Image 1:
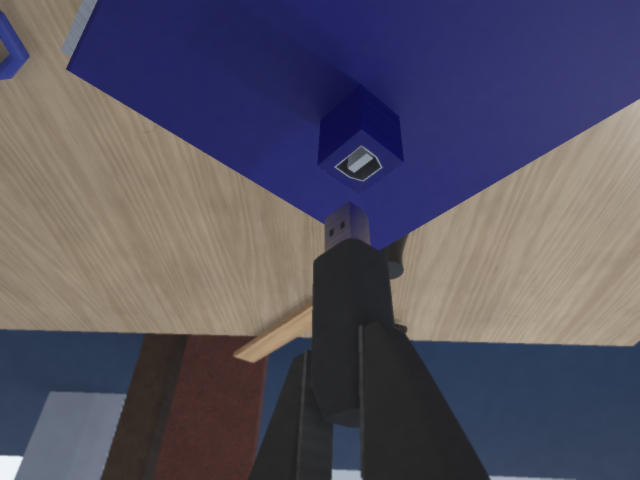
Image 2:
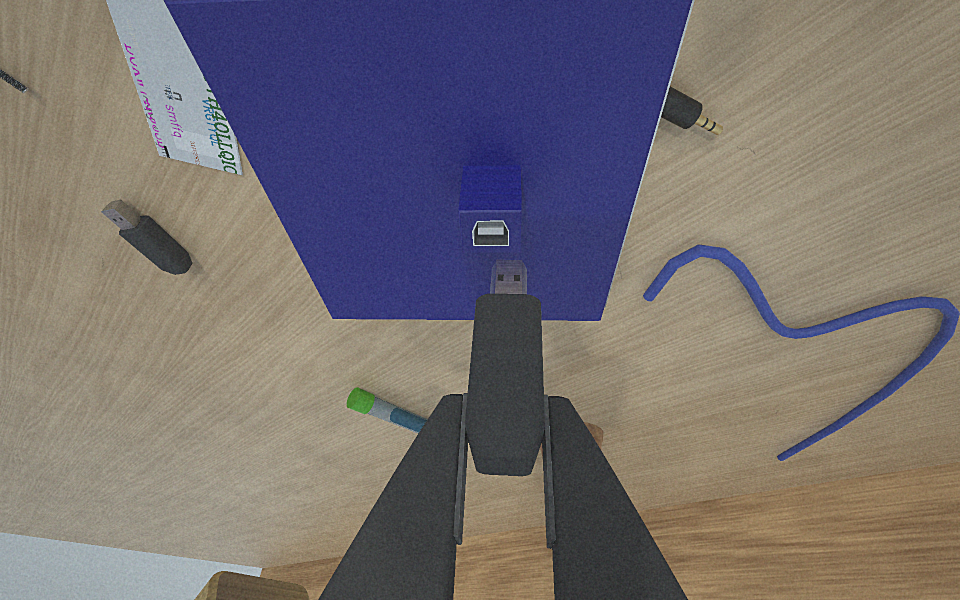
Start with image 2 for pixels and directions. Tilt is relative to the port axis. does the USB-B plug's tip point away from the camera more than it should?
yes
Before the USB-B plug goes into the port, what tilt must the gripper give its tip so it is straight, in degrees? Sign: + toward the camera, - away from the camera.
+2°
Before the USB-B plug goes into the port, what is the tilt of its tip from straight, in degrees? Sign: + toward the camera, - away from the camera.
-2°
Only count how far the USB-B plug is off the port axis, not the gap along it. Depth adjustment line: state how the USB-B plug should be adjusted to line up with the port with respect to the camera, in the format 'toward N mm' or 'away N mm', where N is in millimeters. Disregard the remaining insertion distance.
away 0.7 mm
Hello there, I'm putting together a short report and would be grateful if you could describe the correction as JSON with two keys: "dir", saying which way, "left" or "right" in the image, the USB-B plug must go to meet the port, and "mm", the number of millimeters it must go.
{"dir": "left", "mm": 4.6}
